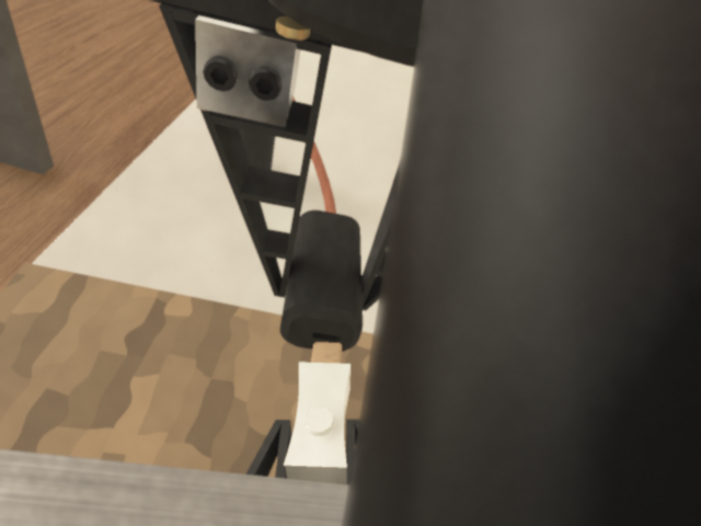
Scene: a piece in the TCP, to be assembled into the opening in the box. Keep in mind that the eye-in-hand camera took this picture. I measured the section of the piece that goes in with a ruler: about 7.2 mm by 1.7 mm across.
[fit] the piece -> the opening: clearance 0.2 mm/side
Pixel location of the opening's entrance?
(326, 337)
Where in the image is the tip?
(327, 344)
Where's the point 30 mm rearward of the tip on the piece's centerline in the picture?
(317, 459)
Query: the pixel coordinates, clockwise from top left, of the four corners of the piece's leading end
(313, 342), (341, 343), (341, 347), (313, 346)
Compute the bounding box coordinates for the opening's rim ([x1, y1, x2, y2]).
[311, 332, 340, 341]
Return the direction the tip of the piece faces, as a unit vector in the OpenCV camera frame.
[0.03, -0.63, 0.78]
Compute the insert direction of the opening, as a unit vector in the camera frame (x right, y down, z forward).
[0.00, -0.63, 0.78]
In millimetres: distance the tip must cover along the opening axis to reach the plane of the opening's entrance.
4.3 mm
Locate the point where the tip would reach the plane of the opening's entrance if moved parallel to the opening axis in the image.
(328, 332)
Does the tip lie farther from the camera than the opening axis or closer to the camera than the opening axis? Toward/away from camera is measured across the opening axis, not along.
closer
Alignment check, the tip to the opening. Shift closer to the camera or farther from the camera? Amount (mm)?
farther, 2.0 mm
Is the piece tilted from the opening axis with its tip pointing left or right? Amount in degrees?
right, 1.5°
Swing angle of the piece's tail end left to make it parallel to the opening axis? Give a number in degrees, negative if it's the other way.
-1.5
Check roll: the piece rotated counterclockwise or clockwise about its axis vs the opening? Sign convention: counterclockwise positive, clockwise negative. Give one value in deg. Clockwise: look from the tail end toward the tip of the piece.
+11.9
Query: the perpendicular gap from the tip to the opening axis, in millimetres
2.0 mm
